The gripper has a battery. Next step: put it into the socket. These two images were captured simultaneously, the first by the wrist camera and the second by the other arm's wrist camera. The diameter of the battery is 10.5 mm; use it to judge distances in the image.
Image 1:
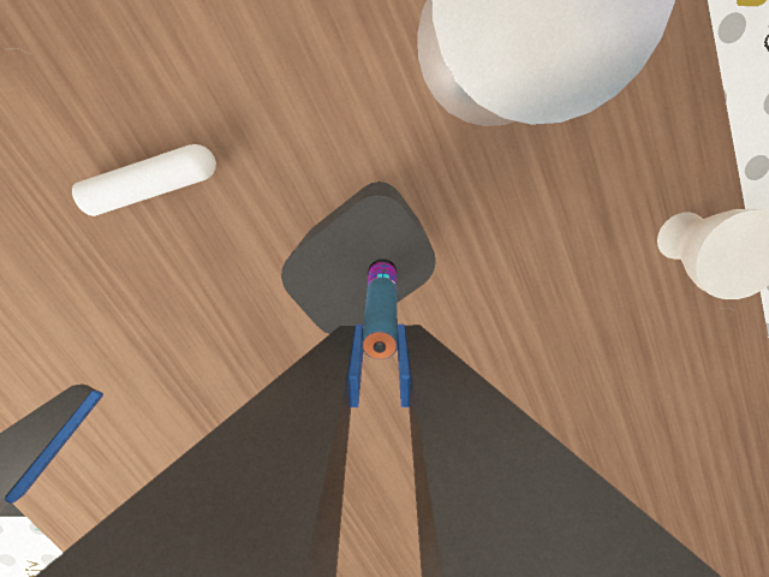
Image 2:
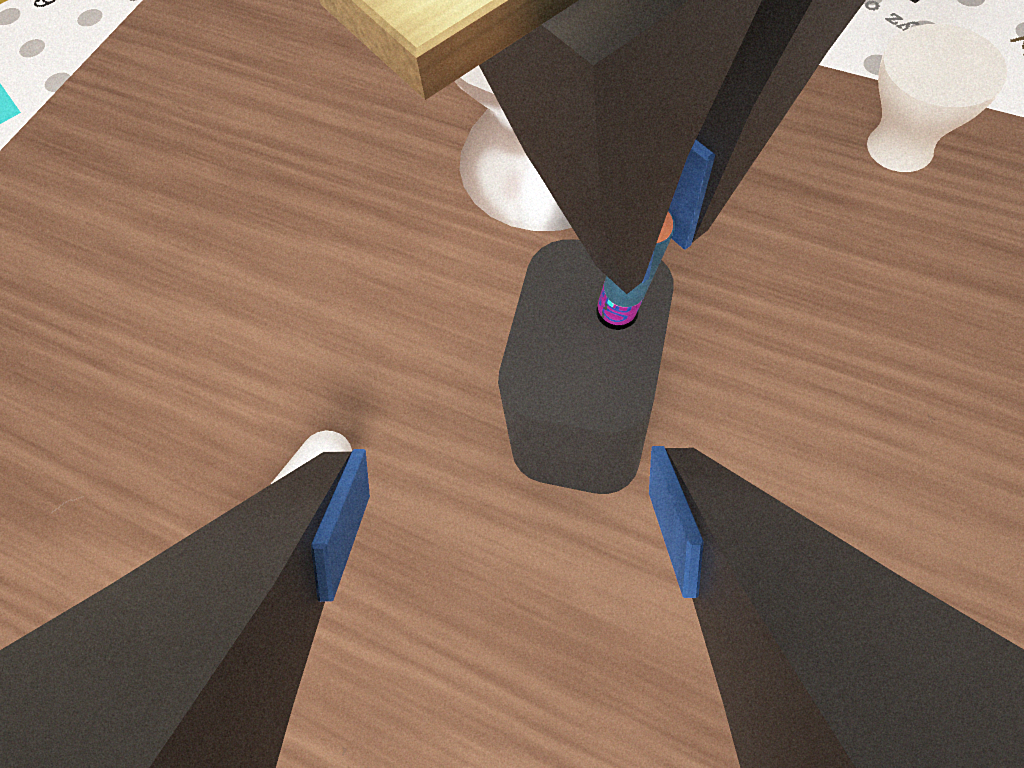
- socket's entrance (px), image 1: [382, 272]
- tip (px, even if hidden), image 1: [382, 274]
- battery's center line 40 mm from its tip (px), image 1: [380, 337]
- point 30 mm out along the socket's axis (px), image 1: [382, 301]
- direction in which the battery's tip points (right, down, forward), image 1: [0.02, -0.50, 0.87]
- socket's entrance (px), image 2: [617, 311]
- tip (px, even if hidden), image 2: [617, 306]
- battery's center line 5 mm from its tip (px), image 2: [620, 299]
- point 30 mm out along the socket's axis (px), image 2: [624, 243]
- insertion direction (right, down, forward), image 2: [0.07, 0.44, 0.90]
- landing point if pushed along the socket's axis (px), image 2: [617, 311]
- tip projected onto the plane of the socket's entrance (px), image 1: [382, 272]

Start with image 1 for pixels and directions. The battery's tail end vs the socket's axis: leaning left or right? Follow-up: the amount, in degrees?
left, 1 deg

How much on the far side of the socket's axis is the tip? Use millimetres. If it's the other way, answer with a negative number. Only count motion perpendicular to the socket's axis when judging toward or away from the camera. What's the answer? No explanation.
0

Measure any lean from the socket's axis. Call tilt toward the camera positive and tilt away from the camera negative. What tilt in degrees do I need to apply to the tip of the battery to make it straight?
-10°

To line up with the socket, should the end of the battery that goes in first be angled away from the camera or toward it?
away

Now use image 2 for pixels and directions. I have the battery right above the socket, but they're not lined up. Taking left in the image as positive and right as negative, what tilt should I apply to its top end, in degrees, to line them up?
7°

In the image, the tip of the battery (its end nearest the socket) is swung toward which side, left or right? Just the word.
left

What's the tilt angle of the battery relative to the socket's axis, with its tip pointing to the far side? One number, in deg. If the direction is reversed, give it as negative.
+8

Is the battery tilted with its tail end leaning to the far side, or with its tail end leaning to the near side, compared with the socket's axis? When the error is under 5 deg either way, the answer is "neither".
near side

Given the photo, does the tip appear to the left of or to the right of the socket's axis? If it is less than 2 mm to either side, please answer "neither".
neither
